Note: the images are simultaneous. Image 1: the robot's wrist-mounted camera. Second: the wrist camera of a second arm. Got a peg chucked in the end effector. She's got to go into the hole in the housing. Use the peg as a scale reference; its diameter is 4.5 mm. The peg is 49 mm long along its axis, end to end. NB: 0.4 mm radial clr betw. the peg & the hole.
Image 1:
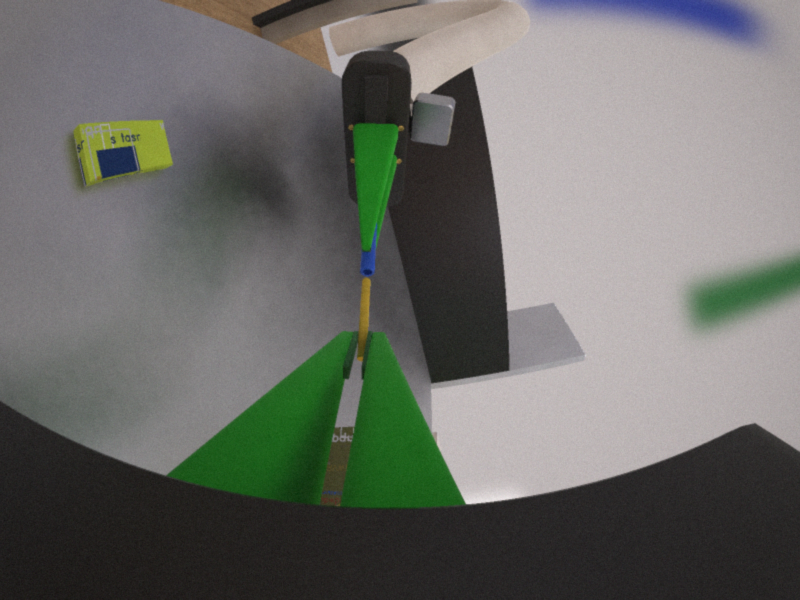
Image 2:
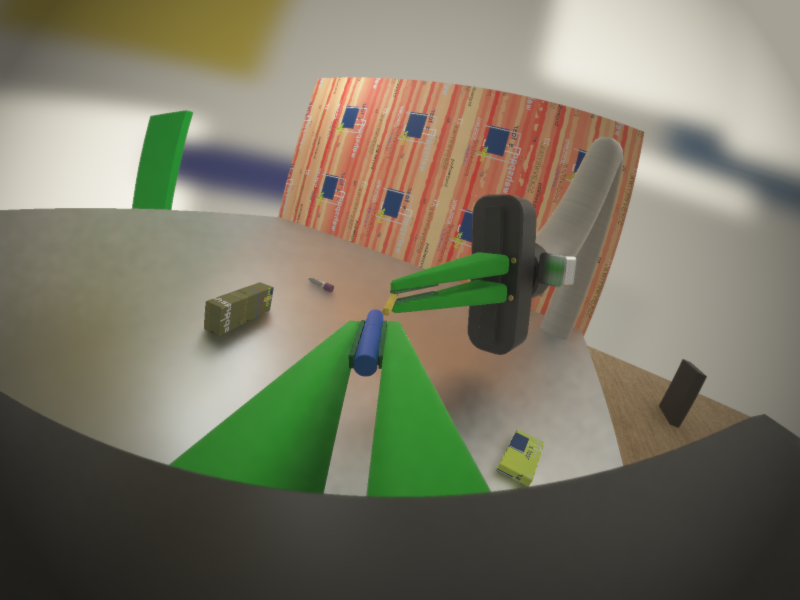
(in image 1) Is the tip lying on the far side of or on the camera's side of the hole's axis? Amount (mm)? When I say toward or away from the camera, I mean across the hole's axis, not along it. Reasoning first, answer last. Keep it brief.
Image 1: tip at [366, 278], hole at [367, 272]
Image 2: tip at [385, 312], hole at [375, 316]
Let g be the gap along the axis, d the offset away from image 1's camera, and s the offset to the right in image 1
s ≈ -0.2 mm
In image 1 it looks 3.4 mm out along the axis: 0.8 g + 0.6 d = 3.4
In image 2 it looks 4.8 mm across the axis (right is positive): -0.96 d - 0.28 s = 4.8
Solving: g = 8.0 mm, d = -4.9 mm
=> Camera's side, 4.9 mm
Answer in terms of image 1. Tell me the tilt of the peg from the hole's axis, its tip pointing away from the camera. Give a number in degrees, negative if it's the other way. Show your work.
If it were straight, the peg would be seen about 54° from end-on
It's seen about 48° from end-on
Its back end leans 54 - 48 = 6° towards the camera, so its tip points away from the camera
=> 6
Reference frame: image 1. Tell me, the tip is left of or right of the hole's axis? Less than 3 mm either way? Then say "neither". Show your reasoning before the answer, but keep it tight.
Tip at [366, 278], hole at [367, 272]
Gap along the axis ≈ 8.0 mm
Pushed straight in, it lands at [367, 267]
Its miss has a component of 0.4 px left
Scale that way ≈ 1.78 px/mm
Offset = 0.4 / 1.78 = 0.2 mm
=> neither
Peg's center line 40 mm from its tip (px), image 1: [362, 342]
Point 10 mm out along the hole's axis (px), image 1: [366, 286]
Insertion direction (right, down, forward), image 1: [-0.01, -0.84, 0.55]
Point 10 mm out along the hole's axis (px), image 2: [376, 311]
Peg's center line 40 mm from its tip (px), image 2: [394, 295]
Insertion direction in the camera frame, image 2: [0.01, 0.21, -0.98]
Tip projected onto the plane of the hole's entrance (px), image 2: [385, 316]
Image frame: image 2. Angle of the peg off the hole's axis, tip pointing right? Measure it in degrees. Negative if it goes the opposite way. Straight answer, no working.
-6
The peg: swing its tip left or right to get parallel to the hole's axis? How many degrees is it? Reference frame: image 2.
Right, 6 deg
